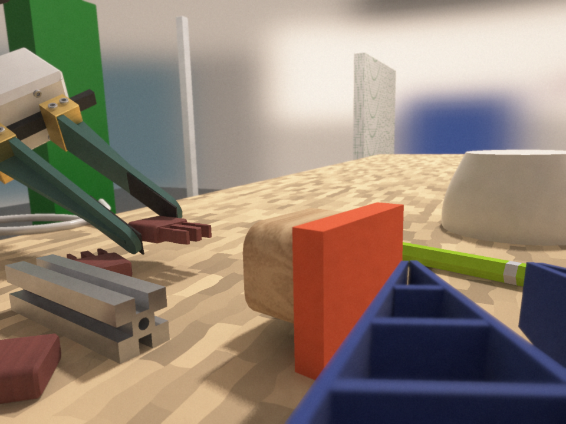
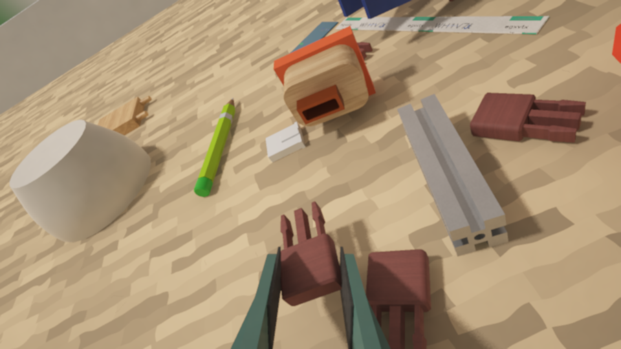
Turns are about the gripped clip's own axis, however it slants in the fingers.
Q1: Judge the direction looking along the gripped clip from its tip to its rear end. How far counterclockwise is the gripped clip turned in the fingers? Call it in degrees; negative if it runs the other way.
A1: -26
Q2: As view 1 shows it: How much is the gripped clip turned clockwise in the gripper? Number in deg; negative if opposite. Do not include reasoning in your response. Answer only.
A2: 26
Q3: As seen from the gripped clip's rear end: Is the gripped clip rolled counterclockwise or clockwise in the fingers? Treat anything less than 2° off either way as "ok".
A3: counterclockwise
